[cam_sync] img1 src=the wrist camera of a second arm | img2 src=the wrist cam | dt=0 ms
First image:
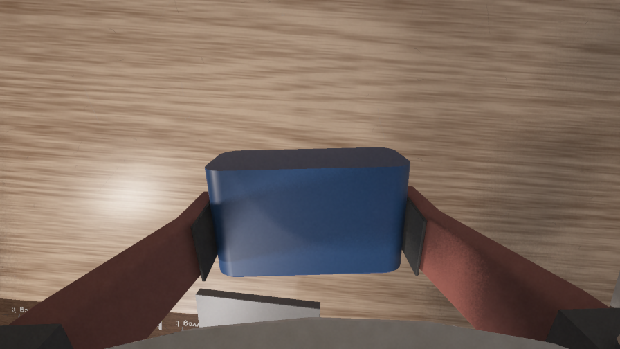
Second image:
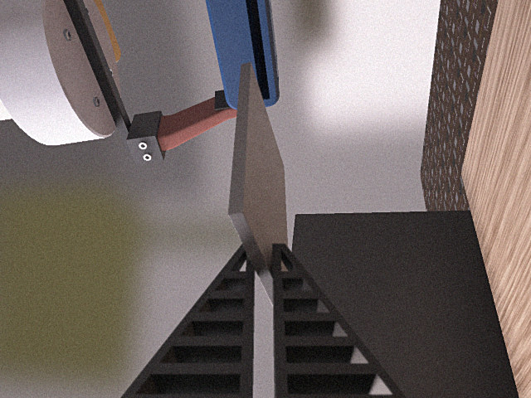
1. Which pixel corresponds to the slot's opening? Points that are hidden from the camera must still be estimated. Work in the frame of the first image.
(311, 246)
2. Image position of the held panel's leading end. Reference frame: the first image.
(257, 298)
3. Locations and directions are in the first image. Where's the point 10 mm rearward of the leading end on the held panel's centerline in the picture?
(257, 315)
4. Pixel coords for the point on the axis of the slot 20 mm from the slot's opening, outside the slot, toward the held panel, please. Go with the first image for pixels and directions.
(312, 284)
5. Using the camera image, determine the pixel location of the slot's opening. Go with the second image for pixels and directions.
(257, 42)
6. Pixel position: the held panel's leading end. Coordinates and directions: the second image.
(264, 120)
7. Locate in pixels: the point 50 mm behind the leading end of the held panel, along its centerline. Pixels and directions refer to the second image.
(264, 194)
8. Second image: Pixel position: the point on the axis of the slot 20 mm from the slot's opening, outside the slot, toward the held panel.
(256, 60)
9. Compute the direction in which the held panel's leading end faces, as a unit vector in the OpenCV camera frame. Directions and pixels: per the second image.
[0.00, -0.70, 0.71]
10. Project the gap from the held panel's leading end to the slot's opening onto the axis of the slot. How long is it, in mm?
26.8 mm
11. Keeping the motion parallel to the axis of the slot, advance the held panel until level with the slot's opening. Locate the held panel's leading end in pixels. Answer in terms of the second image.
(264, 92)
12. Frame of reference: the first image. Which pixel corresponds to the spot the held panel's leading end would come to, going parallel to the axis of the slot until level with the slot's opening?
(252, 247)
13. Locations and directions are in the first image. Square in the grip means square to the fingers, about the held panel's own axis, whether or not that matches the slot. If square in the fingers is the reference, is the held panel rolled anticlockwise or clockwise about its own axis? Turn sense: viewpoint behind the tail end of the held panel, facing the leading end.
anticlockwise
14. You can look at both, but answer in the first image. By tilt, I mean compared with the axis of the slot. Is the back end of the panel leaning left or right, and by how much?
Left, 3°
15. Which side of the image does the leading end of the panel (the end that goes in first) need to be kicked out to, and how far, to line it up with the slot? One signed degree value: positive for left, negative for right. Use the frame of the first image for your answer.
3°
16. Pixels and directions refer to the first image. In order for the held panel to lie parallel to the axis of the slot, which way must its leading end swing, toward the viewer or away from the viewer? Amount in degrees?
0°
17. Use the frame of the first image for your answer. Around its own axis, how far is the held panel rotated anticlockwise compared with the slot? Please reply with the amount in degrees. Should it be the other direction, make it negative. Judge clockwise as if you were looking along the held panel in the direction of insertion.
8
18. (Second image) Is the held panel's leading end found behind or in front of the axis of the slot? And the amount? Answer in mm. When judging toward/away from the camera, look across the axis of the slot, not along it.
behind, 25.4 mm
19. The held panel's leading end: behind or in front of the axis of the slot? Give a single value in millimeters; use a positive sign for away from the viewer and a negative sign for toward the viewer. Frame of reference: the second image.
25.4
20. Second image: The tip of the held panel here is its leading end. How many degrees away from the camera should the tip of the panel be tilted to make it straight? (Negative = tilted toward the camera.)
3°
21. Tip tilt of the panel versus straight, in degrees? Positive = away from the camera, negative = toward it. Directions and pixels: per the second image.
-3°
